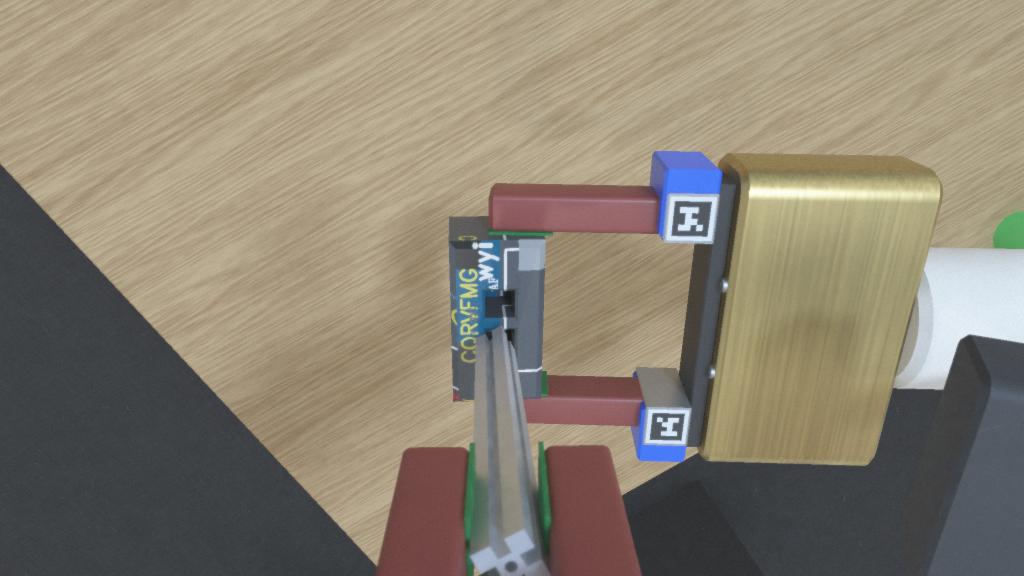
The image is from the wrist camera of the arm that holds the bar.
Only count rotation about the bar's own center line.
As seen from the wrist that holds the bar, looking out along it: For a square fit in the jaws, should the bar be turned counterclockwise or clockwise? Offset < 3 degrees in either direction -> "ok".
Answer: clockwise
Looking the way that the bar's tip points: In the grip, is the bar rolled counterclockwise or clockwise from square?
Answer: counterclockwise
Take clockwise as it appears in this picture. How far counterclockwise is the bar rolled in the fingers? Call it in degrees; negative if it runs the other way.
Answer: 27
